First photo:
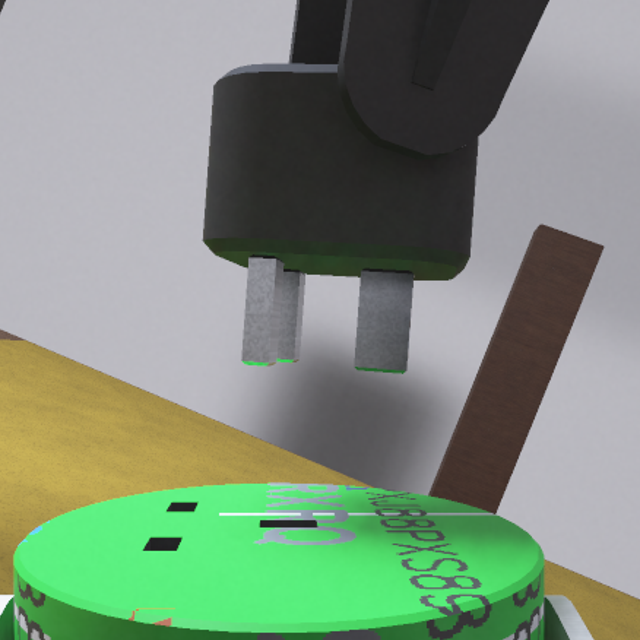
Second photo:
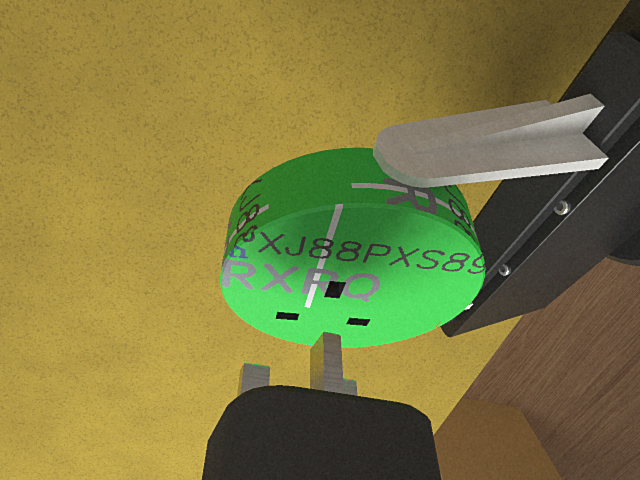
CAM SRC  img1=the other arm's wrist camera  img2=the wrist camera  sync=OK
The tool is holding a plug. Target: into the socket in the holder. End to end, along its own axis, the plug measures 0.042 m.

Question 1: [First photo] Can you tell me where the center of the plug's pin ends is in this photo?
(332, 367)
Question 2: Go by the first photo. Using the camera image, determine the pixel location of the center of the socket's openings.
(237, 523)
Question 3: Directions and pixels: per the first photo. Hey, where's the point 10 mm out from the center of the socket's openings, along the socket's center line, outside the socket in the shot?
(237, 456)
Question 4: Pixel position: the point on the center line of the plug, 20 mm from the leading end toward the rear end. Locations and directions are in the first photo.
(341, 240)
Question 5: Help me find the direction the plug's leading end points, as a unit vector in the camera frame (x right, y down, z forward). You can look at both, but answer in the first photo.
[-0.07, 1.00, 0.00]
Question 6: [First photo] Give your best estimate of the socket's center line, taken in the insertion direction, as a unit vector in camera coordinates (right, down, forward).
[0.00, 1.00, 0.02]
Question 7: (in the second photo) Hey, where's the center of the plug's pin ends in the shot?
(312, 356)
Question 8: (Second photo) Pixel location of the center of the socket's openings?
(329, 303)
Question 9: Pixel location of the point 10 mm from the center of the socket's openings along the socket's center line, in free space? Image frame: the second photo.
(330, 335)
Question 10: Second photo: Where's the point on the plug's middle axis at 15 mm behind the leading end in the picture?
(313, 424)
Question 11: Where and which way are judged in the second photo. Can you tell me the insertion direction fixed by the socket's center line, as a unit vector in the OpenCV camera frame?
[0.00, -0.79, 0.61]
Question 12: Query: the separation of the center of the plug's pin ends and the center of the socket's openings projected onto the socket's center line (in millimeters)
23
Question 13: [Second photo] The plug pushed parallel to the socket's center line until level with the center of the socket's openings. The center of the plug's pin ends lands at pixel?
(312, 273)
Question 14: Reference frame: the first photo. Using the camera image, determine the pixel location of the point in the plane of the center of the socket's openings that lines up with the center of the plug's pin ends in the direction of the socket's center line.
(332, 512)
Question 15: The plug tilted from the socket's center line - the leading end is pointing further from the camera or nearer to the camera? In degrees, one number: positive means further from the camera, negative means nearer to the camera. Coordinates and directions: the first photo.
-1
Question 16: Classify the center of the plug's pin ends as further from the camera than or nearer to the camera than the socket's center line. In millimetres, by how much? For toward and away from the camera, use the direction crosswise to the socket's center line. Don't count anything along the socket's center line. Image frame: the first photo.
7 mm further
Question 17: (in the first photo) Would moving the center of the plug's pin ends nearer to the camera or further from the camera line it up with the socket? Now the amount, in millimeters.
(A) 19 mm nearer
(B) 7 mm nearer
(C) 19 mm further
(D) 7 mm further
B
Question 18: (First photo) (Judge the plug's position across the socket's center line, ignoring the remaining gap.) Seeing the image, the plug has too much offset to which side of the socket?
The right
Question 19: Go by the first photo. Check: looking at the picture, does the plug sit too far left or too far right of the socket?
Too far right
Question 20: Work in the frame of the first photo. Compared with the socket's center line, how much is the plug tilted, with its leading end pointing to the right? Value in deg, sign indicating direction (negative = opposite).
-4
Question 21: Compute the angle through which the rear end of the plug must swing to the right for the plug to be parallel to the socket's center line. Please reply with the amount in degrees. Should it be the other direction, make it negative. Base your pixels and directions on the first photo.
-4
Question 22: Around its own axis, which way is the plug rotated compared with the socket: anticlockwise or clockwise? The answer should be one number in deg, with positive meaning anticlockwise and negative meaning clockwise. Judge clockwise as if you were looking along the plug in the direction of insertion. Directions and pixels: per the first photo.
-10
